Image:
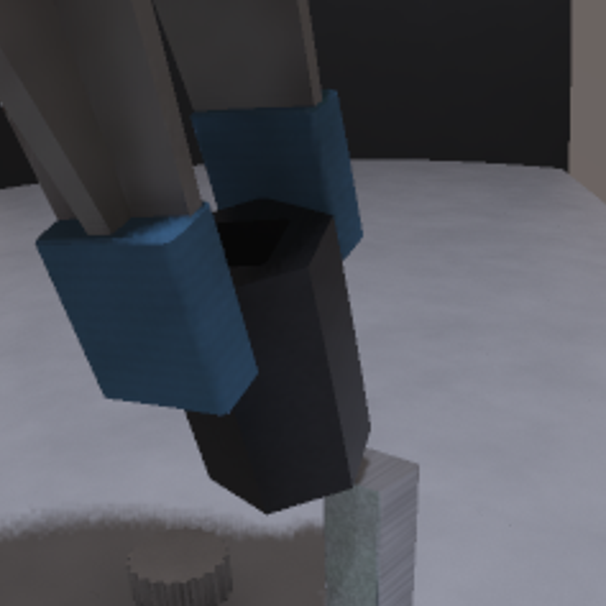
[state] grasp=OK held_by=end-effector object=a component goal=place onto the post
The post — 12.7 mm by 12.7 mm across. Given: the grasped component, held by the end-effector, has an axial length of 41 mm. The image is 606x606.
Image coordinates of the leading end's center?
[291, 454]
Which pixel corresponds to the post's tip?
[371, 468]
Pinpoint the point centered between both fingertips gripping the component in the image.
[243, 307]
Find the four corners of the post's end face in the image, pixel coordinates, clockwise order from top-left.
[319, 471], [362, 446], [421, 465], [380, 492]
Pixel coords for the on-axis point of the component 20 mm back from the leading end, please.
[266, 360]
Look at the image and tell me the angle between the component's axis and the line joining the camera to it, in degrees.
48
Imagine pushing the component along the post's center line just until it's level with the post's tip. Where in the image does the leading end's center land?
[292, 477]
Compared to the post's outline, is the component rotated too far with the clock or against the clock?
against
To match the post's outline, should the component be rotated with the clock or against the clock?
with
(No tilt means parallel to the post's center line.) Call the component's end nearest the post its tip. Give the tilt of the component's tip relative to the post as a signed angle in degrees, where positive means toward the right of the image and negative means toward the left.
+7°
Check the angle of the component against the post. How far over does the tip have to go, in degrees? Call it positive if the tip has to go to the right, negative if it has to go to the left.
-7°
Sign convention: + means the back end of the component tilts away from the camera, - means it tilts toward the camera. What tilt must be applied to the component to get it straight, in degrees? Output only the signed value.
+17
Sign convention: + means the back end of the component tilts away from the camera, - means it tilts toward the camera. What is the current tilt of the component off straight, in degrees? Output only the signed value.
-17
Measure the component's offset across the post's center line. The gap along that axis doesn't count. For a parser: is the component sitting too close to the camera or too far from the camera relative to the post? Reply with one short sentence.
It is too close to the camera.
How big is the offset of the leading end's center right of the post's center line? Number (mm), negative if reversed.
-14
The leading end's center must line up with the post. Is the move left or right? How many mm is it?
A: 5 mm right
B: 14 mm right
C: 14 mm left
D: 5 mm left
B
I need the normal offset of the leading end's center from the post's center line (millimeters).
14
